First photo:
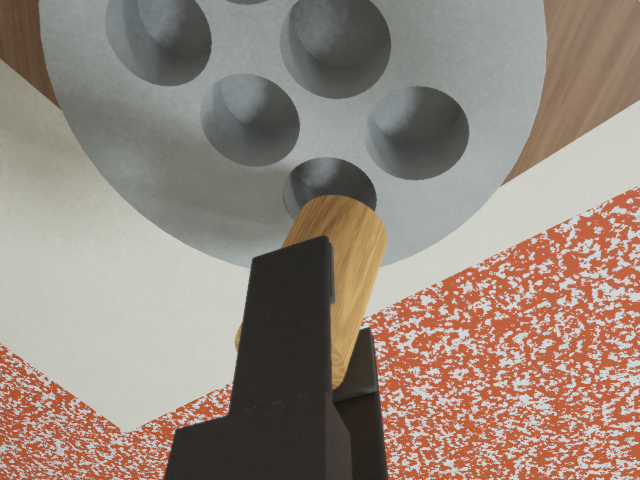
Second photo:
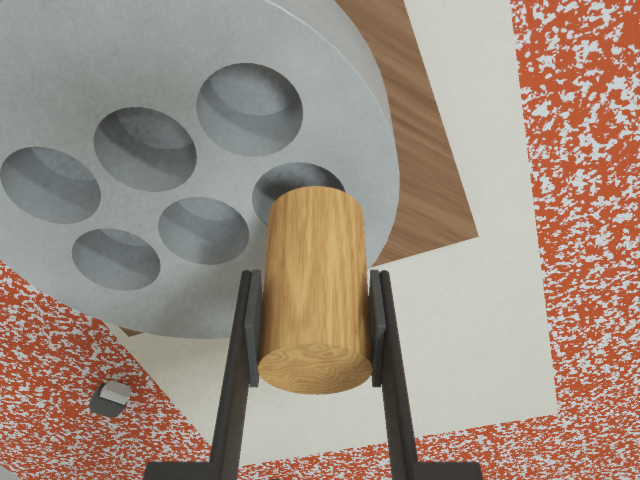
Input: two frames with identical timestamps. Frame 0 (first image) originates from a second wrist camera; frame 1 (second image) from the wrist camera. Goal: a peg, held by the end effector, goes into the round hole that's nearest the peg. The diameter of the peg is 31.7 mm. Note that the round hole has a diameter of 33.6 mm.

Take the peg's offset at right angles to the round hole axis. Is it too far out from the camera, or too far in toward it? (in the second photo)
Too far in toward the camera, 4.0 mm.

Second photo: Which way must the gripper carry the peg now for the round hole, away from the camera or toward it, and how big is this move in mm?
Away from the camera, 4.0 mm.
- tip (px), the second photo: (316, 218)

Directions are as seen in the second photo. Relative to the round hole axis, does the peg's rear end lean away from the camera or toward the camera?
away
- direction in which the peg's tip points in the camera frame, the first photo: [0.28, -0.63, 0.73]
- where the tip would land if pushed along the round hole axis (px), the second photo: (316, 192)
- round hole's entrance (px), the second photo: (299, 201)
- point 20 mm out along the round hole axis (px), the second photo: (297, 239)
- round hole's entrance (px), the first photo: (329, 198)
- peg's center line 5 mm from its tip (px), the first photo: (337, 242)
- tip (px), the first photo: (341, 233)
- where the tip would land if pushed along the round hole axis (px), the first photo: (345, 210)
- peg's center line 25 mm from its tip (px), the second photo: (315, 280)

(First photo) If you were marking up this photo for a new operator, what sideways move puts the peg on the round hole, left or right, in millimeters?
Left, 6.3 mm

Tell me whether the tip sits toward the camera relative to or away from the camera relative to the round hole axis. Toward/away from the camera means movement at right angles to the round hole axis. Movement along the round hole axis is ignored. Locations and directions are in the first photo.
away

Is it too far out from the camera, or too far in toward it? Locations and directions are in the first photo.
Too far out from the camera, 3.5 mm.
